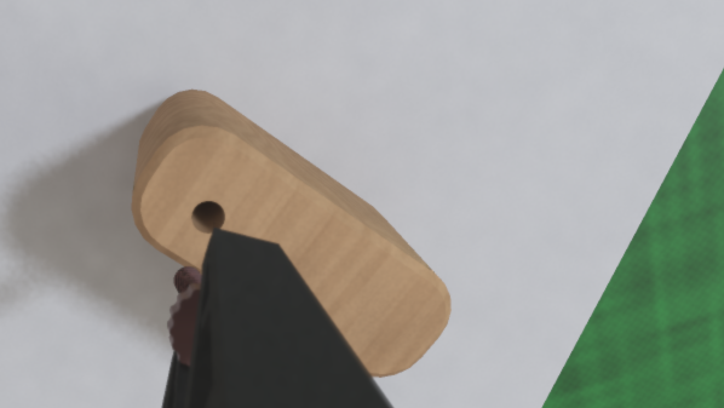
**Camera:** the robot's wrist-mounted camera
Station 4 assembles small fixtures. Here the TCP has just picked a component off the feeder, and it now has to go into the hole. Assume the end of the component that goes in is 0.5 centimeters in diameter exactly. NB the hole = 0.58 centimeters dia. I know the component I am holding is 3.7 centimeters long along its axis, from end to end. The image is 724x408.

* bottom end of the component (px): (187, 279)
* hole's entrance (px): (208, 217)
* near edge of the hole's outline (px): (206, 201)
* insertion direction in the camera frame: [-0.07, -0.40, 0.91]
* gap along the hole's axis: 3.2 mm
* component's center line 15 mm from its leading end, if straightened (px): (190, 316)
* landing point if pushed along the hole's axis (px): (187, 273)
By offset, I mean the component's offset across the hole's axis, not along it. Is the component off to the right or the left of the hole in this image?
The left
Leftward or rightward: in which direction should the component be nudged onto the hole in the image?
Rightward
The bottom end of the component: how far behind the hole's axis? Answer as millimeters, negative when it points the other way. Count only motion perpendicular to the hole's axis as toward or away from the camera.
9.6
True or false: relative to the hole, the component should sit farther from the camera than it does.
False
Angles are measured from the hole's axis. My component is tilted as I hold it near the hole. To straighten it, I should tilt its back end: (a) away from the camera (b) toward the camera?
a
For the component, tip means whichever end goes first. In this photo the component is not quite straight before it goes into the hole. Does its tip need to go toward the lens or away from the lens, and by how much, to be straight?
Toward the lens, 11°
